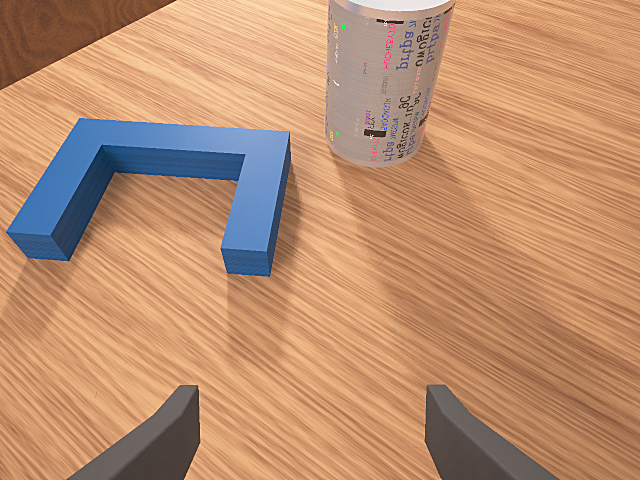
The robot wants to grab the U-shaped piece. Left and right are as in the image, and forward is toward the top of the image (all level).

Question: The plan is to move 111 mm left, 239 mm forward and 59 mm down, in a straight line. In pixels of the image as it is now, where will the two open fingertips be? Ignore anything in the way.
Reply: (117, 109) and (216, 110)

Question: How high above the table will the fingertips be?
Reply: 13 mm

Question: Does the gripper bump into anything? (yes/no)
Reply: yes

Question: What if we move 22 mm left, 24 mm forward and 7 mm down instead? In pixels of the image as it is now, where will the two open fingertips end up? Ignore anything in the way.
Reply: (153, 353) and (353, 353)

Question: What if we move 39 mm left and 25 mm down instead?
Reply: (105, 435) and (306, 434)

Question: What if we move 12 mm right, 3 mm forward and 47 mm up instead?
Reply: (213, 345) and (507, 345)

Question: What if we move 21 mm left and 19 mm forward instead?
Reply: (147, 360) and (358, 359)

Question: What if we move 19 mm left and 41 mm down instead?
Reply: (170, 447) and (356, 446)

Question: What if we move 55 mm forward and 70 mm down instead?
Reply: (242, 348) and (384, 347)

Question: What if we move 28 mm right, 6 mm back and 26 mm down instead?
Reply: (288, 453) and (490, 452)
